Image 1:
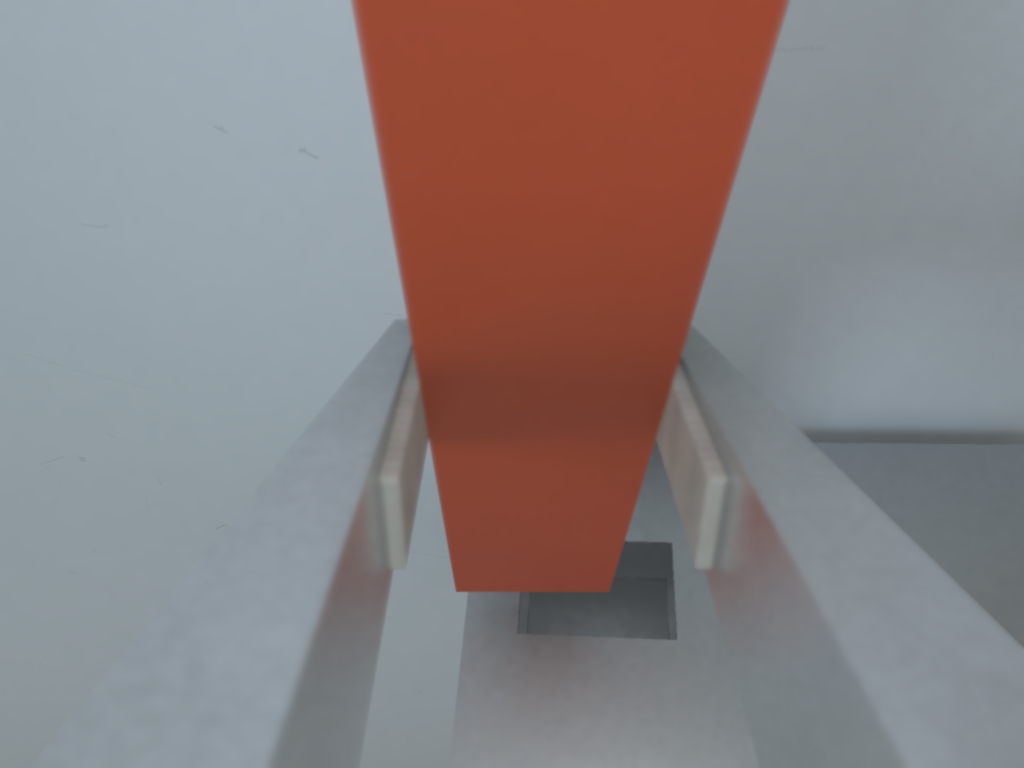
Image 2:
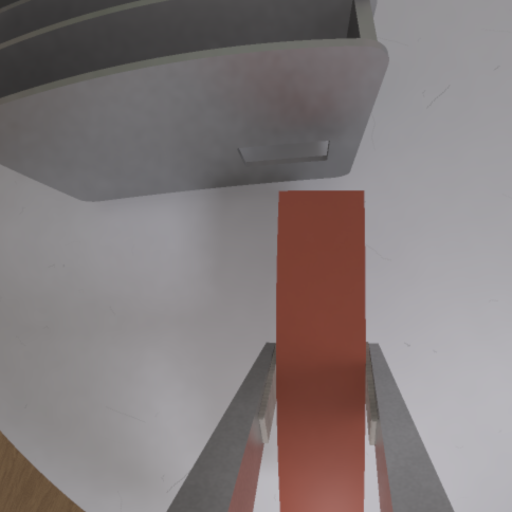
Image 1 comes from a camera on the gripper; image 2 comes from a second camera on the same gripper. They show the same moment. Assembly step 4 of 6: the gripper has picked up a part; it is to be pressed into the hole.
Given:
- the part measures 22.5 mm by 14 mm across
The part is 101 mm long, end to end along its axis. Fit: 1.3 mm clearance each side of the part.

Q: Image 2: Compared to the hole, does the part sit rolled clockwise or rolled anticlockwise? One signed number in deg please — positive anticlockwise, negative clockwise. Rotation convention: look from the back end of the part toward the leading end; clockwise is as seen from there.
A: +4
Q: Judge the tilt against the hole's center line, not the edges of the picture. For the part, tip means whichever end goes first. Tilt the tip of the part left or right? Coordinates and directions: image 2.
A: Left
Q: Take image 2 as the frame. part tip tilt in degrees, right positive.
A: 6
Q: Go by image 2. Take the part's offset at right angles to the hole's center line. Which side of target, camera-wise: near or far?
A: Far.
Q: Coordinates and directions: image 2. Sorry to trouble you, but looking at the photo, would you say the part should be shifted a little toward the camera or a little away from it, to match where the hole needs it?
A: toward
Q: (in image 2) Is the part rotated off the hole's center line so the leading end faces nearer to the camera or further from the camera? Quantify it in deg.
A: 2° further
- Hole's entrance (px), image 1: (596, 586)
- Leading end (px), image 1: (531, 547)
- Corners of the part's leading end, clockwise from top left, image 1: (459, 505), (603, 505), (609, 591), (455, 591)
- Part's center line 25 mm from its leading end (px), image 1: (536, 470)
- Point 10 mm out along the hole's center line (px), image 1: (596, 561)
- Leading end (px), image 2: (322, 197)
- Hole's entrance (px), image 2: (284, 154)
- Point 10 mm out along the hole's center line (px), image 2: (287, 188)
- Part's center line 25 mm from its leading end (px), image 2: (321, 287)
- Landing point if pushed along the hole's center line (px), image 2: (318, 152)
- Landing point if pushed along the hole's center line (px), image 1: (538, 581)
